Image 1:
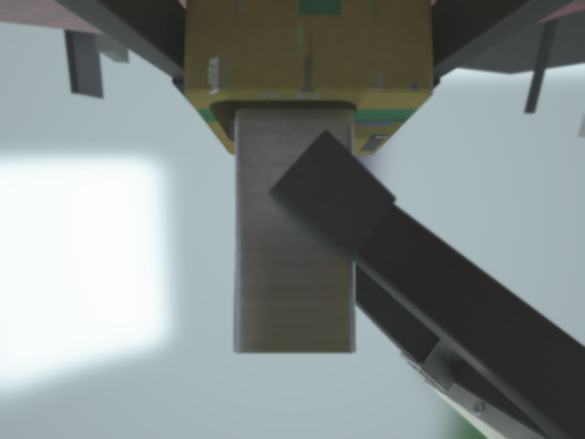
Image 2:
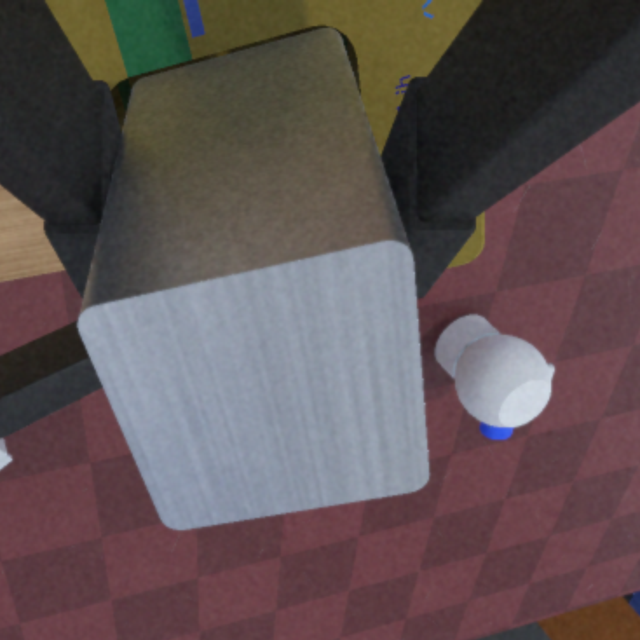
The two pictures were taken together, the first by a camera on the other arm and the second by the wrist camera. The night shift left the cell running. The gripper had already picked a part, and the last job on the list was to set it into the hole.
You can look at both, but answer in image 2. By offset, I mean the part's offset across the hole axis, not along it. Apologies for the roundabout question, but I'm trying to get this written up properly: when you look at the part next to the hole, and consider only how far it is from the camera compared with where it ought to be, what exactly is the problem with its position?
It's too close to the camera

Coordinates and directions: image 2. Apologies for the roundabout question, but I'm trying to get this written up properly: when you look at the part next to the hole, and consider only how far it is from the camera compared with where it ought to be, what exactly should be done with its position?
Move it farther from the camera
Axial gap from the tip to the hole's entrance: 0.2 mm
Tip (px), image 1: (294, 128)
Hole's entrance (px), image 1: (284, 126)
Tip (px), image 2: (253, 161)
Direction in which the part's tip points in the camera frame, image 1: [0.00, -1.00, 0.05]

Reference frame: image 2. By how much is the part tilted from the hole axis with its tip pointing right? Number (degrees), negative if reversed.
0
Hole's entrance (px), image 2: (247, 182)
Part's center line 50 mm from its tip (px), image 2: (264, 343)
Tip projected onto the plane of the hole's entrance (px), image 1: (294, 128)

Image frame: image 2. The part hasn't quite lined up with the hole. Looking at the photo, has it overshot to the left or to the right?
It has overshot to the right.
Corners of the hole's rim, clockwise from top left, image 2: (92, 87), (352, 15), (379, 262), (167, 309)
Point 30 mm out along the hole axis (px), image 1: (284, 226)
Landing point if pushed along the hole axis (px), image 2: (253, 161)
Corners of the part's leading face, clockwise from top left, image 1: (233, 109), (355, 109), (338, 143), (249, 143)

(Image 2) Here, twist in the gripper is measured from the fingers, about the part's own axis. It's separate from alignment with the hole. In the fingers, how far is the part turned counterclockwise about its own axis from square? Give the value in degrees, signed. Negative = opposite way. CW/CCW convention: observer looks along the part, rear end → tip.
13
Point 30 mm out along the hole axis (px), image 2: (251, 278)
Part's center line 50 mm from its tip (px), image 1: (294, 294)

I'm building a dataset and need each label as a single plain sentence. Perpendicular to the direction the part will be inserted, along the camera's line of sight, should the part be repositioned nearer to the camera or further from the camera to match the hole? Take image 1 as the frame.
It should be repositioned nearer to the camera.
